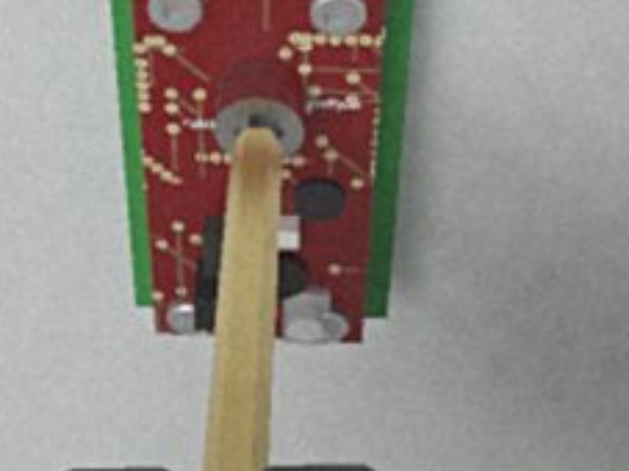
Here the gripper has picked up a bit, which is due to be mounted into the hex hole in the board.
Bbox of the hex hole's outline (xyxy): [234, 114, 283, 149]
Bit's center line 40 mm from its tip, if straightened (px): [237, 443]
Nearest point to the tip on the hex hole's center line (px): [258, 144]
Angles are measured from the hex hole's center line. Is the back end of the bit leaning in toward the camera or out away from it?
toward
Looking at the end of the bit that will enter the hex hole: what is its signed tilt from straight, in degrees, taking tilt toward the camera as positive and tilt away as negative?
-7°
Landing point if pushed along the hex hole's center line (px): [258, 133]
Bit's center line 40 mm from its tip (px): [239, 407]
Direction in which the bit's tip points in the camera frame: [0.08, -0.47, 0.88]
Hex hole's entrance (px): [258, 132]
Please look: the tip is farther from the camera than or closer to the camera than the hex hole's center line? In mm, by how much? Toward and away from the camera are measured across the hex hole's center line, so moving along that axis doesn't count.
Farther, 0.1 mm
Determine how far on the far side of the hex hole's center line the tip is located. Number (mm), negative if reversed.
0.1
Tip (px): [257, 144]
